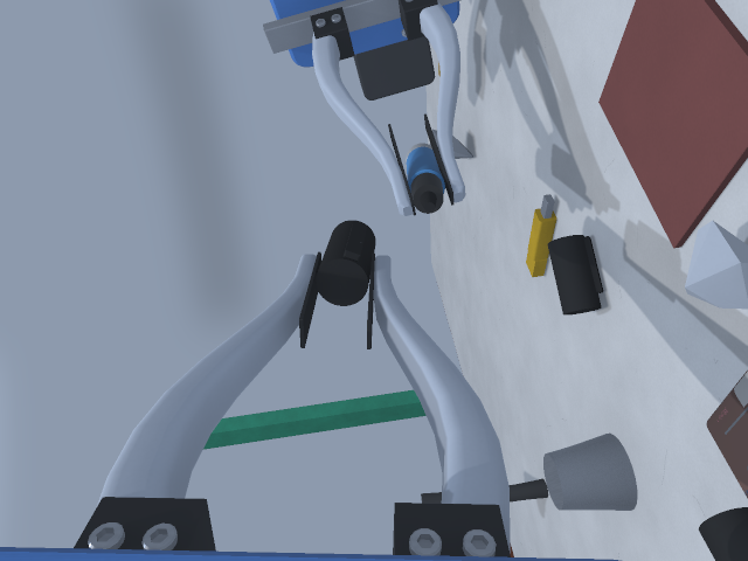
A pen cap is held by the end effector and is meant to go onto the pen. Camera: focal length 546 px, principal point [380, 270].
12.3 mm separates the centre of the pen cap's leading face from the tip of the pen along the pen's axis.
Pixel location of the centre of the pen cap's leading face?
[353, 241]
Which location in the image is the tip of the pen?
[429, 207]
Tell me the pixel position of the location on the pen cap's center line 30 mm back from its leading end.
[343, 276]
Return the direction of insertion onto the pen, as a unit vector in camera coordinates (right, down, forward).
[0.03, -0.44, 0.90]
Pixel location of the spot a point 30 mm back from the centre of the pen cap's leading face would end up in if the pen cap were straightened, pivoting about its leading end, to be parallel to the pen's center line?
[346, 277]
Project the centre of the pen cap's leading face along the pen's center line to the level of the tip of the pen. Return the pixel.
[355, 228]
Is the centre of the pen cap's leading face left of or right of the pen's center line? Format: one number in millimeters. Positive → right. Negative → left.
-29
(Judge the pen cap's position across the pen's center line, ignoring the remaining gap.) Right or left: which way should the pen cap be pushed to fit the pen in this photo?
It should be pushed to the right.
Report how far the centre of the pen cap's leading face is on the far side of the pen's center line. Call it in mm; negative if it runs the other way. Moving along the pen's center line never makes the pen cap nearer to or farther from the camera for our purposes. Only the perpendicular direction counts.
9
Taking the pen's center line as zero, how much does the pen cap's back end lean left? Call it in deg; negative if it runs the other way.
2.0
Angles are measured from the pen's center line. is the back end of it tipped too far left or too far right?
left
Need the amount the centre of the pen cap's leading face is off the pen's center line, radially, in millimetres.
30 mm
